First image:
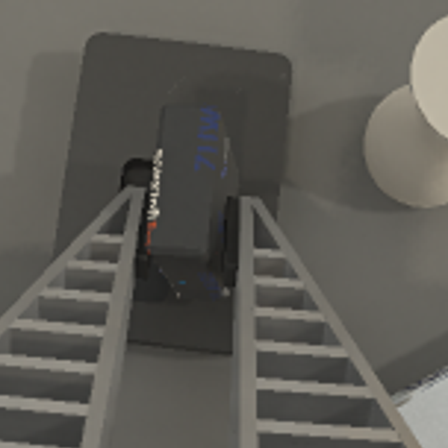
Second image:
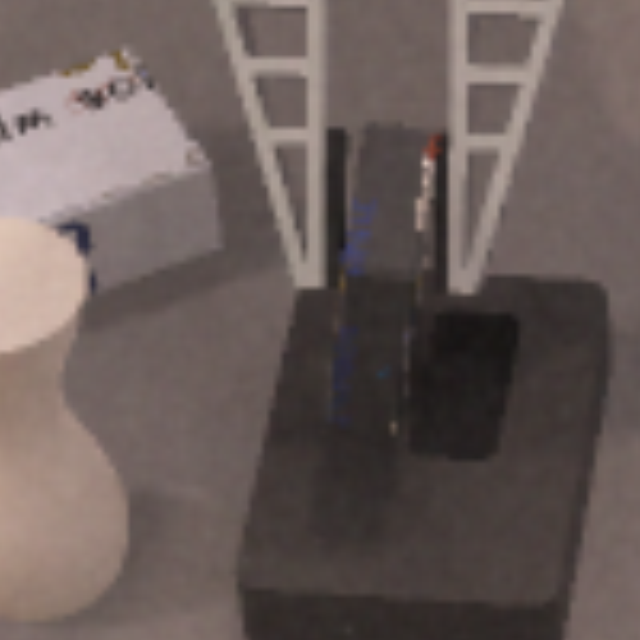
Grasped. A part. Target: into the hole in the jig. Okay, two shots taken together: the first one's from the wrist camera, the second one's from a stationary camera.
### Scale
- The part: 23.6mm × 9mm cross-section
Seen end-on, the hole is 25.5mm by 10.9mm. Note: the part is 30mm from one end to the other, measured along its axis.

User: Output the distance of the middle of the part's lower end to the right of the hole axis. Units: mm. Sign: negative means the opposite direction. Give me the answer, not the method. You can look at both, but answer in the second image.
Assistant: -11
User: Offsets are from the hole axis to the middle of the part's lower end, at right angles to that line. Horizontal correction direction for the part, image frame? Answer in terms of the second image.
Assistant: right
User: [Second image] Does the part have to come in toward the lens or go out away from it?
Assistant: in
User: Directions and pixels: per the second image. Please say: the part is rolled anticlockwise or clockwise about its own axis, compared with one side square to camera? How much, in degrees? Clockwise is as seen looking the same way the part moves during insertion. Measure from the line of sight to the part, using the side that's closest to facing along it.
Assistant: 1 degree clockwise
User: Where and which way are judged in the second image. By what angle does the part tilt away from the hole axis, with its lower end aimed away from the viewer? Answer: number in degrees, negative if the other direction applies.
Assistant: +7
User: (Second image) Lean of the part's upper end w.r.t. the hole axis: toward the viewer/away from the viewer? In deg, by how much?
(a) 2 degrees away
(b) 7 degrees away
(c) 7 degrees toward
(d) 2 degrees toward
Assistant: c
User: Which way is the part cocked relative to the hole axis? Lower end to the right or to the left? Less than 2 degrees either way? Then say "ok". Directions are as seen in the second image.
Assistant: Left
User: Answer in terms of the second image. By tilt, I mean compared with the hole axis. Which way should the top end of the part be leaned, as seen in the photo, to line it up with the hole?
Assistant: Left
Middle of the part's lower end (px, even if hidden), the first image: [208, 234]
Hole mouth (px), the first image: [145, 229]
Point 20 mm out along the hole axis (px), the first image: [142, 206]
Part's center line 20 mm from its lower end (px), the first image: [192, 198]
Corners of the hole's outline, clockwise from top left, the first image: [124, 156], [185, 163], [166, 304], [104, 297]
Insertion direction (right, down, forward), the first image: [-0.01, 0.15, 0.99]
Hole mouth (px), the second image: [464, 384]
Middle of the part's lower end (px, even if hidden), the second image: [371, 360]
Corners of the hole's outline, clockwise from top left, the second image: [434, 309], [523, 314], [495, 462], [405, 456]
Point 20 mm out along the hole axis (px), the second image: [452, 264]
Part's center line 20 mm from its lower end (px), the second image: [384, 253]
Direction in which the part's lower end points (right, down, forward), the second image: [-0.21, 0.54, 0.81]
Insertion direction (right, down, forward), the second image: [-0.04, 0.63, 0.77]
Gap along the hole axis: 3 mm
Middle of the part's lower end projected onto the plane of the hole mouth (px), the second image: [374, 378]
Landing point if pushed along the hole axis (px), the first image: [208, 237]
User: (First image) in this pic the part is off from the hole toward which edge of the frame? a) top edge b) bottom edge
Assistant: b
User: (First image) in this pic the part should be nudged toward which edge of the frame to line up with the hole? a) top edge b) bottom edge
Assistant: a
